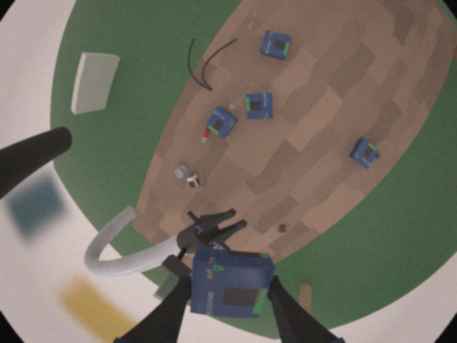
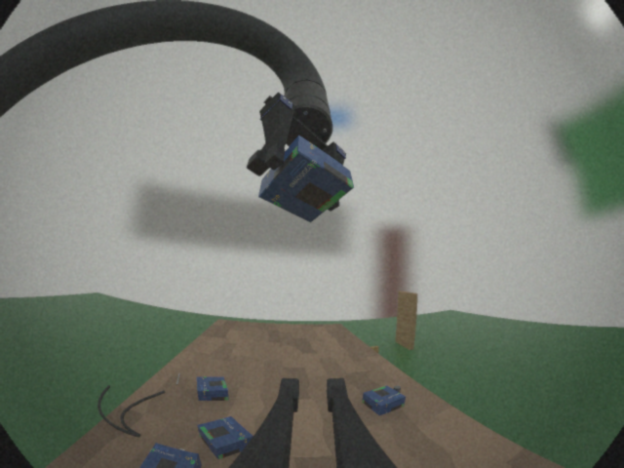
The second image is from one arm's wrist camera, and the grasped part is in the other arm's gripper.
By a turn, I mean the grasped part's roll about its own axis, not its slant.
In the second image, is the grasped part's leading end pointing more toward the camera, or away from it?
Toward
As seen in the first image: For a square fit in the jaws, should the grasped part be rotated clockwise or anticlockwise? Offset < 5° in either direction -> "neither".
Anticlockwise
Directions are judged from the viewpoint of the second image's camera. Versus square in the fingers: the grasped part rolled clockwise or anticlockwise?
Anticlockwise
